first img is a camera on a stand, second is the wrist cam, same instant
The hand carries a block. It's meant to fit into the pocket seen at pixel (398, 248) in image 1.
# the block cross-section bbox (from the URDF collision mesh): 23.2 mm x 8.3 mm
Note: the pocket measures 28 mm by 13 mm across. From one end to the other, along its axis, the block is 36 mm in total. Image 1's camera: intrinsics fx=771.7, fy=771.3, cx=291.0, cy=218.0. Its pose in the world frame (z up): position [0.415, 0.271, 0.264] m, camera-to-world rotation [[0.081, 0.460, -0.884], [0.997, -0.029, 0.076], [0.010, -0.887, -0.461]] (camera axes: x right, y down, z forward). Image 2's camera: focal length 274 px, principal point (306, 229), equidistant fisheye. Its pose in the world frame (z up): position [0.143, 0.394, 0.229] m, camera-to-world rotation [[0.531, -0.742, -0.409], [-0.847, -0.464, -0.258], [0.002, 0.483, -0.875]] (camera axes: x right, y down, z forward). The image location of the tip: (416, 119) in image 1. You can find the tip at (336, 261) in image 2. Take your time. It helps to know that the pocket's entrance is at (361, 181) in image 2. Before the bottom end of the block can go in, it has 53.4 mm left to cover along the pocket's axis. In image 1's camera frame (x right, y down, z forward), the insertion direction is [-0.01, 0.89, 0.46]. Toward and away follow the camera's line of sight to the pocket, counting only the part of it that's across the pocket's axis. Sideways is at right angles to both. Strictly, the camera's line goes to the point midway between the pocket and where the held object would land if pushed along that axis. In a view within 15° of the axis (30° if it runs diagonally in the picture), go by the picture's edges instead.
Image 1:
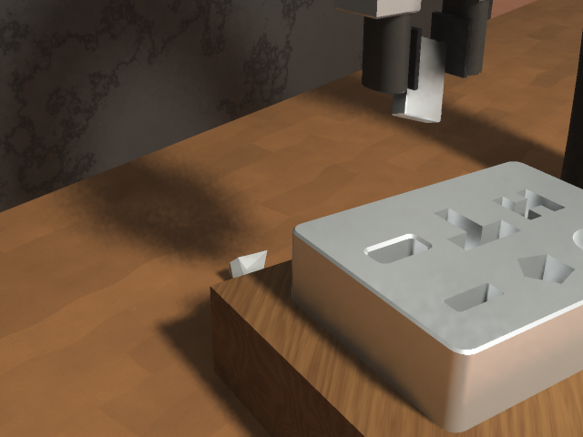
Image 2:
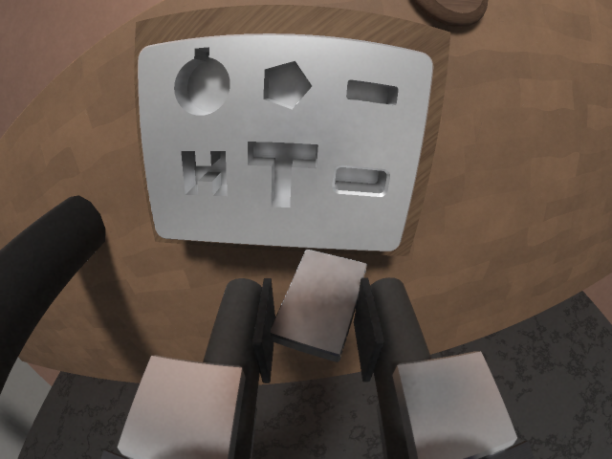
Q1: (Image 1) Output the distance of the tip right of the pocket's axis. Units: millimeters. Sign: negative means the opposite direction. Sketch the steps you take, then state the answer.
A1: Tip at (416, 119), pocket at (398, 248)
Gap along the axis ≈ 53.4 mm
Pushed straight in, it lands at (406, 225)
Its miss has a component of 6.5 px right
Scale that way ≈ 2.19 px/mm
Offset = 6.5 / 2.19 = 3.0 mm
So: 3.0
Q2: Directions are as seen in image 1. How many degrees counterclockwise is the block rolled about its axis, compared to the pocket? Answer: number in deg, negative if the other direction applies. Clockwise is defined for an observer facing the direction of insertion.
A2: 4
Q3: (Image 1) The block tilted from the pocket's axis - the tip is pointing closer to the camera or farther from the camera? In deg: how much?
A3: closer, 28°
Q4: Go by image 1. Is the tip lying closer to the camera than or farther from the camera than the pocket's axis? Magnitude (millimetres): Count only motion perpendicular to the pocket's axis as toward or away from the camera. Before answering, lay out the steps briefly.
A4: Image 1: tip at (416, 119), pocket at (398, 248)
Image 2: tip at (336, 261), pocket at (361, 181)
Let g be the gap along the axis, d the offset away from image 1's camera, and s the offset to the right in image 1
s ≈ 3.0 mm
In image 1 it looks 57.6 mm out along the axis: 0.87 g + 0.49 d = 57.6
In image 2 it looks -22.7 mm across the axis (right is positive): -0.98 d - 0.19 s = -22.7
Solving: g = 53.5 mm, d = 22.6 mm
So: farther, 22.6 mm
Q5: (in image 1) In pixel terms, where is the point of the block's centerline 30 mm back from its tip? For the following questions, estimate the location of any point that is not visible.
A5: (422, 51)
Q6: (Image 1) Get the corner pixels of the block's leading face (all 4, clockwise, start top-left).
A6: (392, 115), (404, 114), (439, 122), (427, 123)
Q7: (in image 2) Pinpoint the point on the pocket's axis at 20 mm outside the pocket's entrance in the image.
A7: (369, 195)
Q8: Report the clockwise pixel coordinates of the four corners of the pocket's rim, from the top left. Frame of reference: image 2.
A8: (336, 167), (388, 172), (384, 194), (334, 190)
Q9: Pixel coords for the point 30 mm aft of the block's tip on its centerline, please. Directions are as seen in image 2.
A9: (309, 334)
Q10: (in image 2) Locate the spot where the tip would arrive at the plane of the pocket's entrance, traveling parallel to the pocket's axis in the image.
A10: (326, 204)
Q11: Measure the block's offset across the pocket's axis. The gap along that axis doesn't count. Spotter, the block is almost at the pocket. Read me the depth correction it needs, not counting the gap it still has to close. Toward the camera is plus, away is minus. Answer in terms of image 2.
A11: +5.8 mm
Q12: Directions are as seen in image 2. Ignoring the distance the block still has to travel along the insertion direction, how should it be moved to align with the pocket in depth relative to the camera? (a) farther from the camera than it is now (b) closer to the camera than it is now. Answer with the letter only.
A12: b
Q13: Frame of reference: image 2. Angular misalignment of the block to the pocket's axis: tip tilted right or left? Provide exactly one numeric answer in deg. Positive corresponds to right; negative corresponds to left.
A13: 26
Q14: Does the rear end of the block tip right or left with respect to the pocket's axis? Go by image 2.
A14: left
